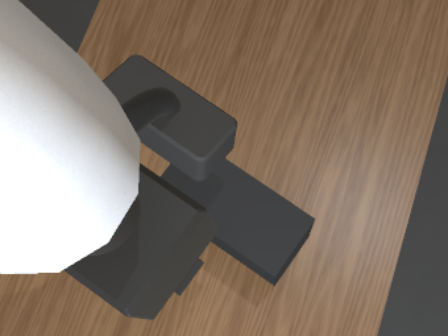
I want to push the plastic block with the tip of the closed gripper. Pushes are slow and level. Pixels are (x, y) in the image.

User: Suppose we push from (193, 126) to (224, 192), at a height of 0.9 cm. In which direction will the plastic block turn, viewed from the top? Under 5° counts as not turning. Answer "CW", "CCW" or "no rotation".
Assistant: CCW
